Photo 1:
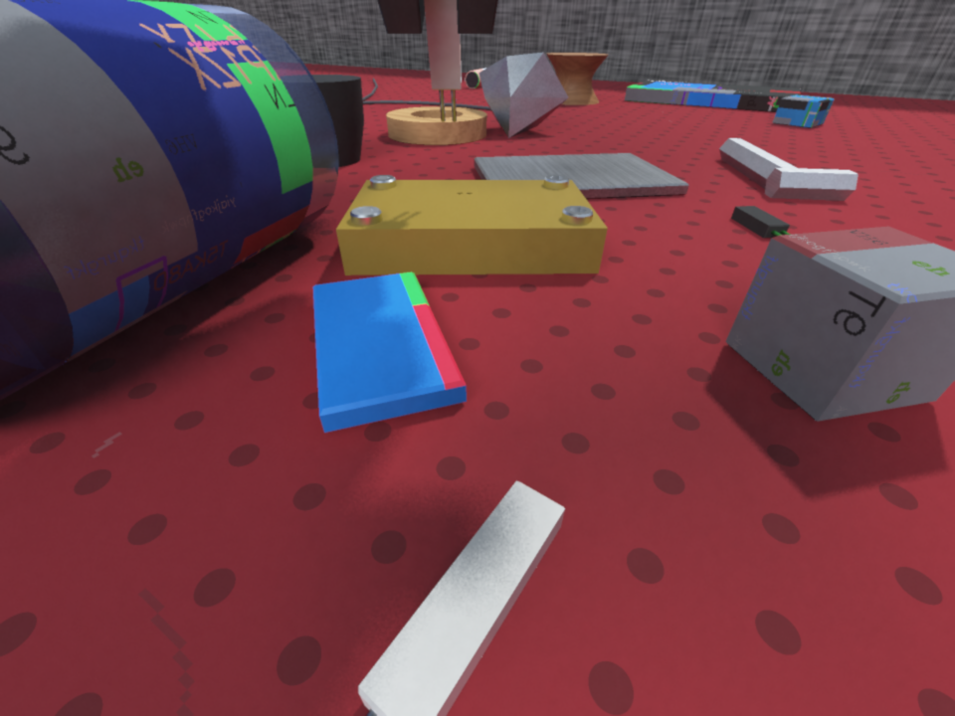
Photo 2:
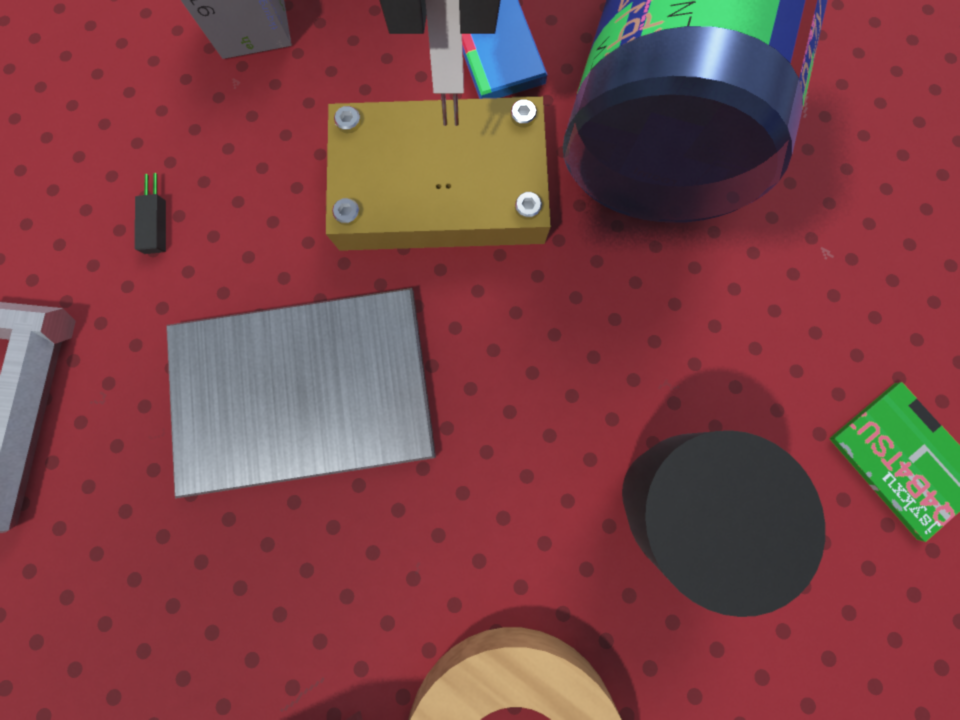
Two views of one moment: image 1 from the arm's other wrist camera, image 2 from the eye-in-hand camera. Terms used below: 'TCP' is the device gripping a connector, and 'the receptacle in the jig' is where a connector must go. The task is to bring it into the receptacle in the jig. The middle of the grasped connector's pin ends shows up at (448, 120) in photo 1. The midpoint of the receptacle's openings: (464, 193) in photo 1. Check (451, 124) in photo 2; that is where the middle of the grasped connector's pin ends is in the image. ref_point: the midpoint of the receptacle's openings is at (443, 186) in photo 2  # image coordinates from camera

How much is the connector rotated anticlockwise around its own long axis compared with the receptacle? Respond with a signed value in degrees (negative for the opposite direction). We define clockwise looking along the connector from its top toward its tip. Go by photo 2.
-2

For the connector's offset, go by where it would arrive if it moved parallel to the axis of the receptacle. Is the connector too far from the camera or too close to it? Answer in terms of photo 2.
Too far from the camera, by 4 mm.

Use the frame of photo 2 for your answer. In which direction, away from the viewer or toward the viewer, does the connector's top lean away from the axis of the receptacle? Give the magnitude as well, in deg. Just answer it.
away, 22 deg

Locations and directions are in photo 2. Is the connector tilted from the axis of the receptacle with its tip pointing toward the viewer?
yes

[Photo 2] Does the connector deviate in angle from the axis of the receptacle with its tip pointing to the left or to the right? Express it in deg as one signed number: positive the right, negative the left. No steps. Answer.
-3

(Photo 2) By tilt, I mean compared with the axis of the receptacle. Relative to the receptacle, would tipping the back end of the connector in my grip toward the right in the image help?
No

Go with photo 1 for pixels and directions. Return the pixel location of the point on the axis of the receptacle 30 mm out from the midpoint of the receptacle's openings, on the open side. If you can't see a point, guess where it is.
(462, 50)

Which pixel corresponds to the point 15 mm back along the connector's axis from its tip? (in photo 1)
(444, 44)

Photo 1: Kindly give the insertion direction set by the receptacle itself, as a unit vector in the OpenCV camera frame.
[-0.01, 0.79, 0.61]

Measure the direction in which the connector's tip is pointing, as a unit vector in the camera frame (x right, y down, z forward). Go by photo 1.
[0.00, 0.51, 0.86]

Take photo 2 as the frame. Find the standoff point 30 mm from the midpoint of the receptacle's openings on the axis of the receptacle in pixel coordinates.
(429, 101)

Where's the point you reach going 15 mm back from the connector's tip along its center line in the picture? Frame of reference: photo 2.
(446, 48)

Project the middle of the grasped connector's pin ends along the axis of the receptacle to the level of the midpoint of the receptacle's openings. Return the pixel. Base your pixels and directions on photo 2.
(455, 169)

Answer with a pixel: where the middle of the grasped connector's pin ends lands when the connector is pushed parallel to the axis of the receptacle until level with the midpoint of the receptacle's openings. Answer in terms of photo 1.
(451, 198)

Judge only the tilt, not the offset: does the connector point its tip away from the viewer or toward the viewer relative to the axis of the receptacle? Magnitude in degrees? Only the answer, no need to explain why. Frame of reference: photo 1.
away, 22 deg

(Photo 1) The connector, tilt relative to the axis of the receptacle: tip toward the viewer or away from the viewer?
away
